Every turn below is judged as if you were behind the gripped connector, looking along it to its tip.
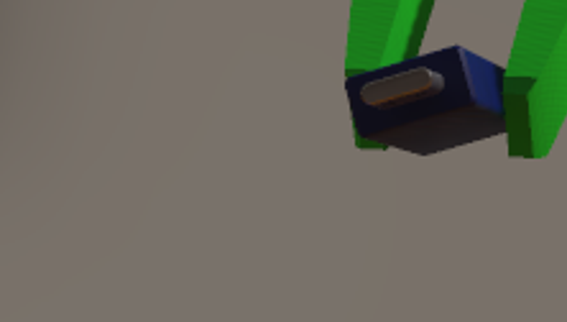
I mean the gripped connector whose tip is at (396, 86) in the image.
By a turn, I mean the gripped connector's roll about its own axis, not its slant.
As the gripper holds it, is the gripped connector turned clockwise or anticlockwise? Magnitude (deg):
clockwise, 19°

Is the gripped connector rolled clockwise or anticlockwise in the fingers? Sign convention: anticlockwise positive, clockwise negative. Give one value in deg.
-19
